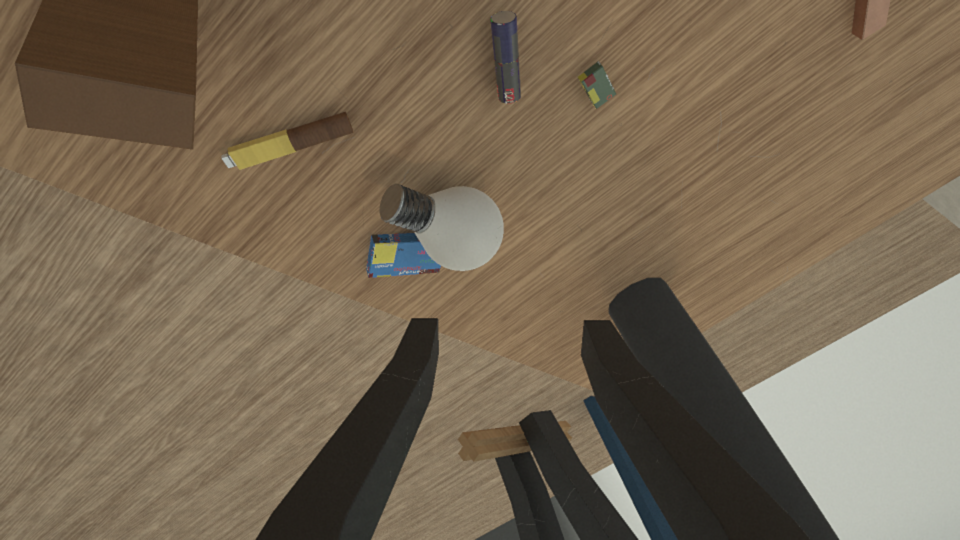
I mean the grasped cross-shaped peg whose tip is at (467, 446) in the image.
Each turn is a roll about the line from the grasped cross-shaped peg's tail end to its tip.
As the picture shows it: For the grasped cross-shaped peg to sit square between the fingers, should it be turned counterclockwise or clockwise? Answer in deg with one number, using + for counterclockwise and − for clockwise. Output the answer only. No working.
-17
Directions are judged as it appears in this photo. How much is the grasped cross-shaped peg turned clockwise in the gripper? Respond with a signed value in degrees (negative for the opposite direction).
-17
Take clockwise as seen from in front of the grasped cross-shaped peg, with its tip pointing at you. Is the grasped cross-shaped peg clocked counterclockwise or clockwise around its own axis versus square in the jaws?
counterclockwise
